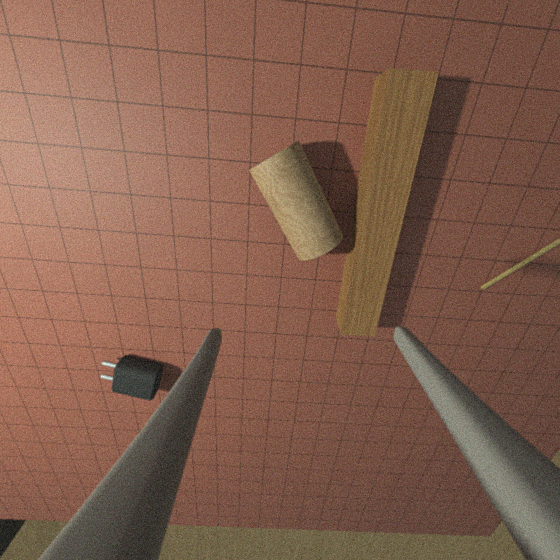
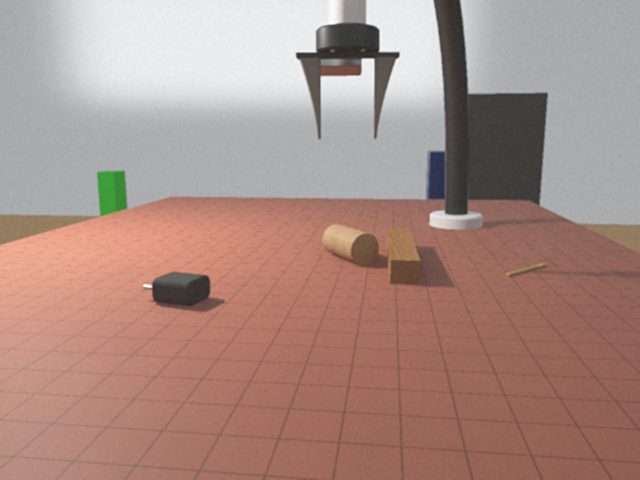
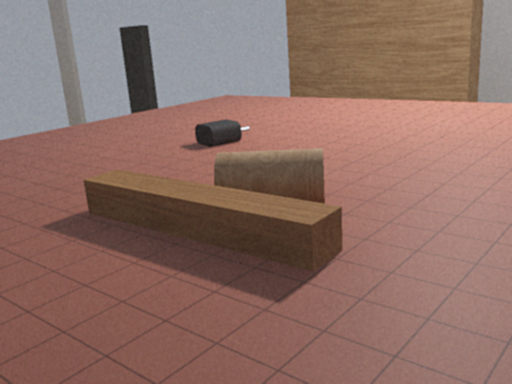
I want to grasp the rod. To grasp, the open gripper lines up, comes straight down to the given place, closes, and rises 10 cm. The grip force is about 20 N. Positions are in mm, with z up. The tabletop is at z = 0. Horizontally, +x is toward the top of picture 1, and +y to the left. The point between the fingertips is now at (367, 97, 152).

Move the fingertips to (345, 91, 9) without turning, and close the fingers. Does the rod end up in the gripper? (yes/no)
no
